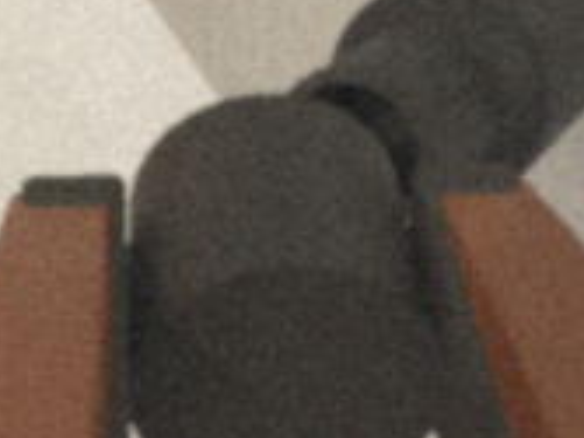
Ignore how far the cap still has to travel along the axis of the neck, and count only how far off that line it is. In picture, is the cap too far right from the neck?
No

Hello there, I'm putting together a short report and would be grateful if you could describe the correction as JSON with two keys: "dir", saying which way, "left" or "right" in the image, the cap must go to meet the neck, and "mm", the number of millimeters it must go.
{"dir": "right", "mm": 1.0}

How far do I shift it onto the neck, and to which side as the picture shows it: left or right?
1.0 mm to the right

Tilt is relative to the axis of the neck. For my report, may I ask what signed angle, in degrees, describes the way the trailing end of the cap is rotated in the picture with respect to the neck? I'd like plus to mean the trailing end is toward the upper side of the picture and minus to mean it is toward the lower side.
-19°

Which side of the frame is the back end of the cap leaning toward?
Right

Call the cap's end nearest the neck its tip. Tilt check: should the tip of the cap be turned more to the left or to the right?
right
